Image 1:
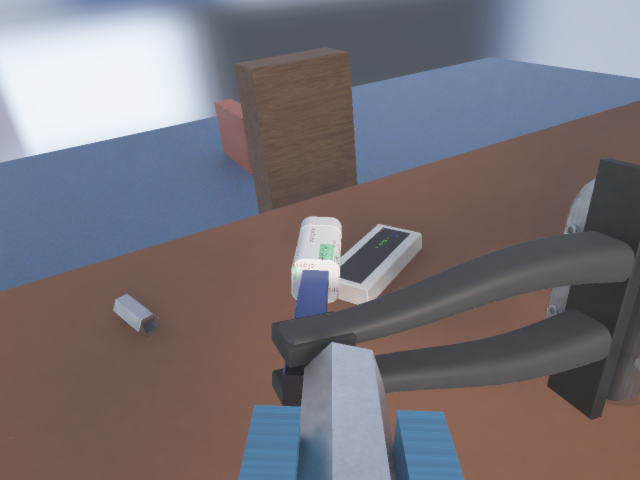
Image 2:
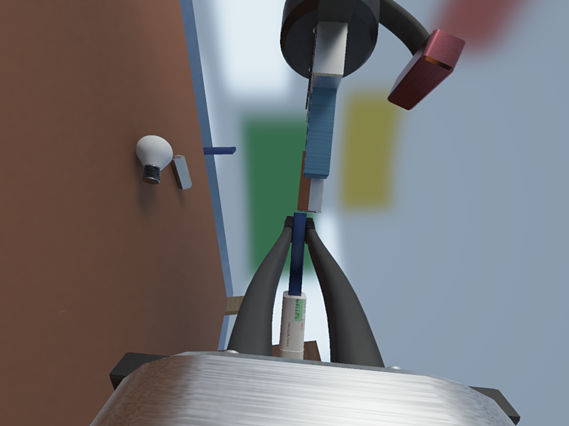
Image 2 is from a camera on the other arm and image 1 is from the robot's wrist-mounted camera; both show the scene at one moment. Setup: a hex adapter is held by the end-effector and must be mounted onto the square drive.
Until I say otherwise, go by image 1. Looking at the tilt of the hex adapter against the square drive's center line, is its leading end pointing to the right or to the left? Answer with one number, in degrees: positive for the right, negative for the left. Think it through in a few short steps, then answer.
Leading end at [344, 374]
30 mm back along its center line: [348, 474]
If it were straight, that would be at [343, 477]
The difference has a component of 4.2 px to the right
At about 5.56 px/mm, that's 4.2 / 5.56 = 0.8 mm
Its tail end leans asin(0.8 / 30) = 2° that way, so its leading end points to the left
Answer: -2
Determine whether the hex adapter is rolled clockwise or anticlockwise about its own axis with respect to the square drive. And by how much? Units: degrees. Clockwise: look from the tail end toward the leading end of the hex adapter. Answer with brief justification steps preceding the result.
Across its leading end, its midline runs from [306, 367] to [380, 382]
Matched to the square drive, that would run from [306, 373] to [381, 376]
So it's rolled about 10° clockwise
Answer: clockwise, 10 deg
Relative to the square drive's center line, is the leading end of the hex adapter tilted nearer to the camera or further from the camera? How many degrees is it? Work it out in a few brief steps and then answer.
If it were straight, the hex adapter would be seen about 37° from end-on
It's seen about 35° from end-on
Its tail end leans 37 - 35 = 2° nearer to the camera, so its leading end points further from the camera
Answer: further, 2 deg
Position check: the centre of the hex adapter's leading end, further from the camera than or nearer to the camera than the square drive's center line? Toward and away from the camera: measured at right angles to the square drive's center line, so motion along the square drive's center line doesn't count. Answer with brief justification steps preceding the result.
Image 1: leading end at [344, 374], square drive at [301, 391]
Image 2: leading end at [309, 211], square drive at [300, 213]
Let g be the gap along the axis, d the offset away from image 1's camera, and s the offset to the right in image 1
s ≈ 9.8 mm
In image 1 it looks -4.9 mm out along the axis: 0.63 g + 0.78 d - 0.05 s = -4.9
In image 2 it looks 1.7 mm out along the axis: 0.99 g + 0.11 s = 1.7
Solving: g = 0.6 mm, d = -6.2 mm
Answer: nearer
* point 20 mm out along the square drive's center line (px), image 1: [294, 454]
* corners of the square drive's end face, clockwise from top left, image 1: [282, 374], [321, 376], [320, 408], [282, 406]
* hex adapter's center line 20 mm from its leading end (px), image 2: [312, 184]
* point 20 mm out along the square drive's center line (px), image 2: [301, 187]
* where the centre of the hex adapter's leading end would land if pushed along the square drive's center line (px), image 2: [309, 212]
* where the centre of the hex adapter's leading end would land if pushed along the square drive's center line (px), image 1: [344, 373]
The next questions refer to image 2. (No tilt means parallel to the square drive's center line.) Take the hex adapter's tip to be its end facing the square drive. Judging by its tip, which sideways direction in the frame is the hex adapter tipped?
Left
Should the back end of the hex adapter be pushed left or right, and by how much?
Left, 2°
